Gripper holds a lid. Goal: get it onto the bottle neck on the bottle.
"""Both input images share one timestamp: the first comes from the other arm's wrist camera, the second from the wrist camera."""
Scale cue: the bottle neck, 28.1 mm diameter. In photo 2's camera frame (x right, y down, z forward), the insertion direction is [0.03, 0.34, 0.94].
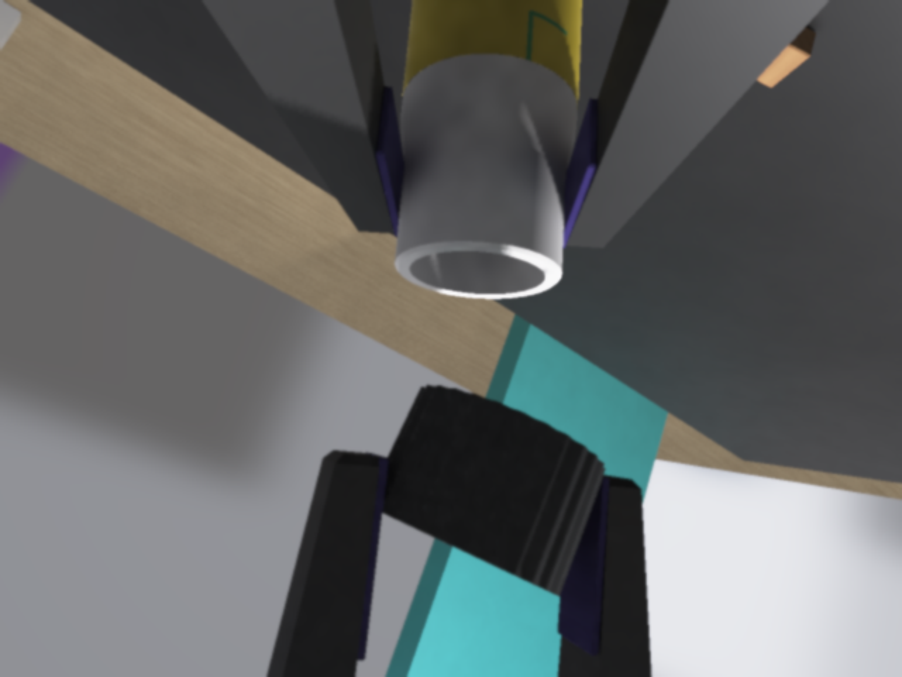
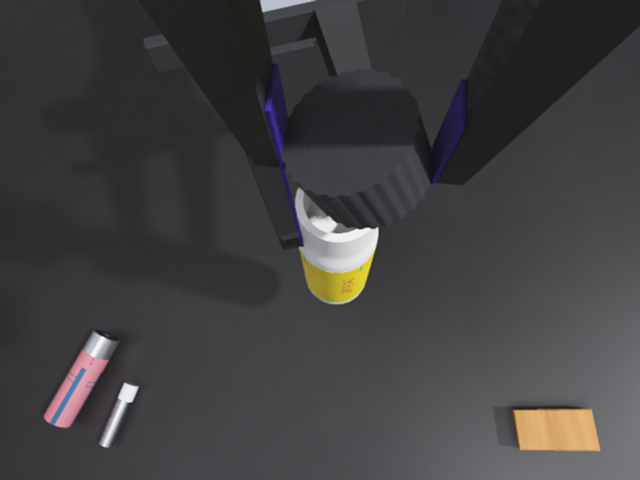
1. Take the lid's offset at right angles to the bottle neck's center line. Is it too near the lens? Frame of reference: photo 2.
Yes
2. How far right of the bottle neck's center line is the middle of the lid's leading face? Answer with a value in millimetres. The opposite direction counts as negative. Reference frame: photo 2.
9
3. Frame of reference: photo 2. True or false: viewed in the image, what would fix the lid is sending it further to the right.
False
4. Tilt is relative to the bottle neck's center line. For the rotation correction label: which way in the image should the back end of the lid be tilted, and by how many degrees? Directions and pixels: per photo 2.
Right, 21°
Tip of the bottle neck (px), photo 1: (477, 275)
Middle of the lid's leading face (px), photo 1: (509, 431)
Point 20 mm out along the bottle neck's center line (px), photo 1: (468, 392)
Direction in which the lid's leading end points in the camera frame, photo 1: [0.41, -0.87, 0.29]
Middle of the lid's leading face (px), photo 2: (370, 171)
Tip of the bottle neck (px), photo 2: (338, 200)
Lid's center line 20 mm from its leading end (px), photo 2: (346, 131)
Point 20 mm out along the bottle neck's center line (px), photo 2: (339, 171)
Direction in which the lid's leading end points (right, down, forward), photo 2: [0.38, 0.33, 0.87]
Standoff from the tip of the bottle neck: 25 mm
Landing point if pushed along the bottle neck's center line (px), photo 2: (364, 209)
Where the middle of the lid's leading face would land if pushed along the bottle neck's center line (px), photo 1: (517, 287)
